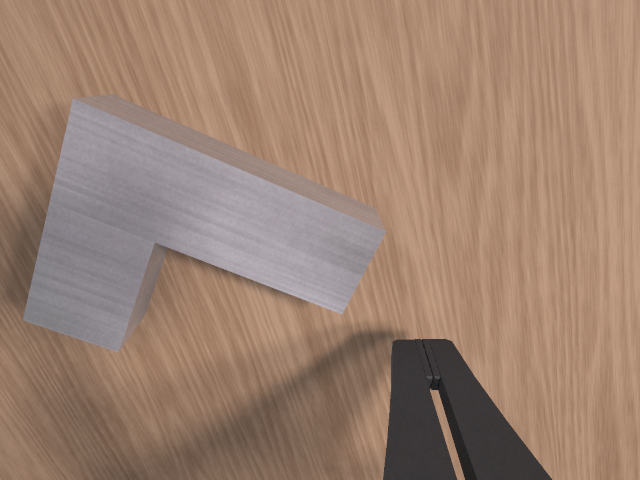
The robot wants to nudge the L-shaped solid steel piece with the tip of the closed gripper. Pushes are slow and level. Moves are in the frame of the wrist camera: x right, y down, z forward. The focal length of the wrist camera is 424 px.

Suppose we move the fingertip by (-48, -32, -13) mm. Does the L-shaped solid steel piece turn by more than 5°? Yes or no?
Yes

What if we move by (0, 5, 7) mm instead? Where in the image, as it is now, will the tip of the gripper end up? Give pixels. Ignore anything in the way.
(413, 356)
